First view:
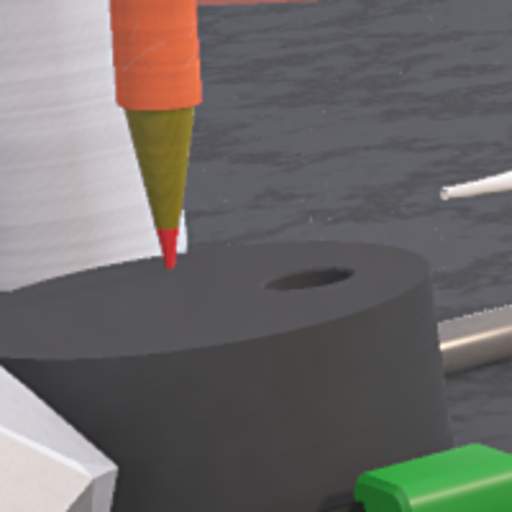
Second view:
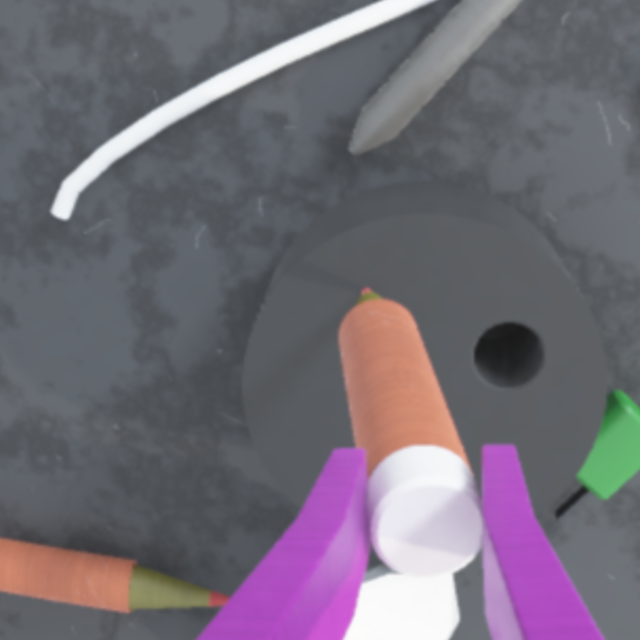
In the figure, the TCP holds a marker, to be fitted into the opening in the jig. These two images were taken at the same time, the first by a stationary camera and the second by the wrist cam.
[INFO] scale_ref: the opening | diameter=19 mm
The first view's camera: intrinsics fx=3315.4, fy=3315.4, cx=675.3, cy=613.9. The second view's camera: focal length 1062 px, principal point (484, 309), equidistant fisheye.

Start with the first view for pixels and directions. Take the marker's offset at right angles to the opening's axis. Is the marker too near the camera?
No
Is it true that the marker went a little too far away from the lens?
Yes
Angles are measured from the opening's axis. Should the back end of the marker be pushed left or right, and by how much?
Left, 5°
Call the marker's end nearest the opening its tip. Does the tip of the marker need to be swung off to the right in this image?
Yes.
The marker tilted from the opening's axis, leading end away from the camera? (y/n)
Yes
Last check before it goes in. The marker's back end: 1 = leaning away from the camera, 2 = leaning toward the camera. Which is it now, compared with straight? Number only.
2
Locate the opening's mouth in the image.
(307, 278)
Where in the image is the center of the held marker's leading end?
(170, 267)
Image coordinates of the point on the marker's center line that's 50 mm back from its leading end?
(154, 36)
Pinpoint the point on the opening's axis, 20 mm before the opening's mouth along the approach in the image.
(293, 183)
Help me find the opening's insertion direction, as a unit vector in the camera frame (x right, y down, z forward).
[0.11, 0.95, 0.31]
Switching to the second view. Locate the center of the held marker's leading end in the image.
(366, 291)
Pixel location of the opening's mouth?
(508, 356)
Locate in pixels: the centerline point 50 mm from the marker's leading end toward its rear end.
(383, 358)
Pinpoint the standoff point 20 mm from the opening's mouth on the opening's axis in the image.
(516, 383)
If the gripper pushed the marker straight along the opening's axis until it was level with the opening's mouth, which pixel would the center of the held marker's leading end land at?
(366, 291)
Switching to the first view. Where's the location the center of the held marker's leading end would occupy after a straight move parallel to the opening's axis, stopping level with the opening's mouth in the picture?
(170, 268)
